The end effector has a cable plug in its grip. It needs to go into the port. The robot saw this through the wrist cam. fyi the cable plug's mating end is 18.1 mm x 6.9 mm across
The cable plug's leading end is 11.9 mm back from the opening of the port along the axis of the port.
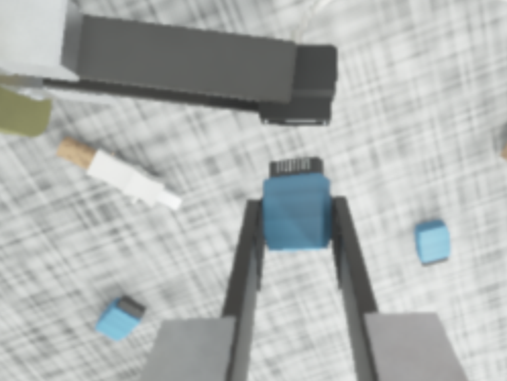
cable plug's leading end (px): (295,160)
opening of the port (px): (295,122)
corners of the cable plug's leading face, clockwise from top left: (267,161), (318,155), (324,160), (275,165)
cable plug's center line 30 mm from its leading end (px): (298,249)
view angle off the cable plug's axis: 76 deg
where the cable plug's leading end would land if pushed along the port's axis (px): (296,125)
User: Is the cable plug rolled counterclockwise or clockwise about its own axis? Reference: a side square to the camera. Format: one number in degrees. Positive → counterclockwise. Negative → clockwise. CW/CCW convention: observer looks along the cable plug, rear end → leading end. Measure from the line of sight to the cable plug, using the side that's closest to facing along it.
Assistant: 21
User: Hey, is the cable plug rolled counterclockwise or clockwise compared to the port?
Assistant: counterclockwise
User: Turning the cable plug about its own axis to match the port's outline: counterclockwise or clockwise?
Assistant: clockwise
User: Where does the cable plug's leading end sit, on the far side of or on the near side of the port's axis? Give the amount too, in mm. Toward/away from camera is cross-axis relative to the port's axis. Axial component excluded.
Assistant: Hard to tell from this view: probably between 1.0 mm to the near side and 14.0 mm to the far side. I'd look again from closer, or from another side.
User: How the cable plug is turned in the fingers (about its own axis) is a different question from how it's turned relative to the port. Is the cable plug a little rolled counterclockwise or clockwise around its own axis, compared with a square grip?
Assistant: counterclockwise
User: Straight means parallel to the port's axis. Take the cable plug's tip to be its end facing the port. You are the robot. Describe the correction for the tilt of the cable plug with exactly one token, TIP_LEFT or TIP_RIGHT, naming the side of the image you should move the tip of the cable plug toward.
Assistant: TIP_RIGHT
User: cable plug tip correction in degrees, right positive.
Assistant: 2
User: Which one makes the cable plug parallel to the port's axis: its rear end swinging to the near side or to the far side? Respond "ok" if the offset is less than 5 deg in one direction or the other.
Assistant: far side
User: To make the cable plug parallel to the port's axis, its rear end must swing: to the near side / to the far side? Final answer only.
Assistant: far side
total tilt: 8 deg
